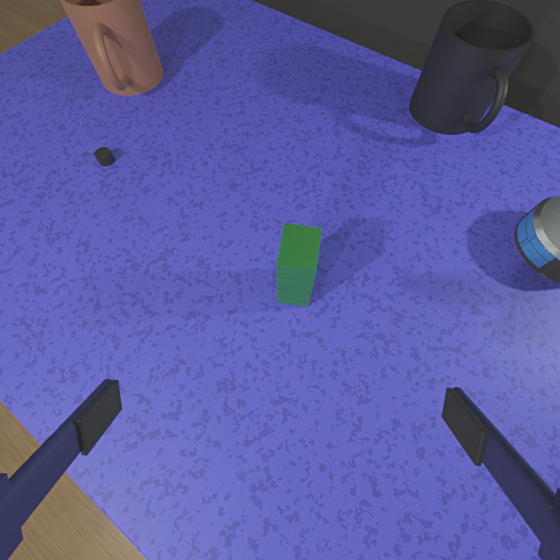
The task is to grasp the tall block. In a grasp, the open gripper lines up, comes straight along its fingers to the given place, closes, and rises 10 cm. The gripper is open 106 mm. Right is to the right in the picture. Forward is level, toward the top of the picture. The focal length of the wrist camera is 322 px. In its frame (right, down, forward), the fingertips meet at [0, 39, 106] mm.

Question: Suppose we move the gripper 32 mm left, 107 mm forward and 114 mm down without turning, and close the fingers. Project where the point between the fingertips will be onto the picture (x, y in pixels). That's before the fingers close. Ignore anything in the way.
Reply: [239, 266]

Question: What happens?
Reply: A finger hits the tall block on the way in.
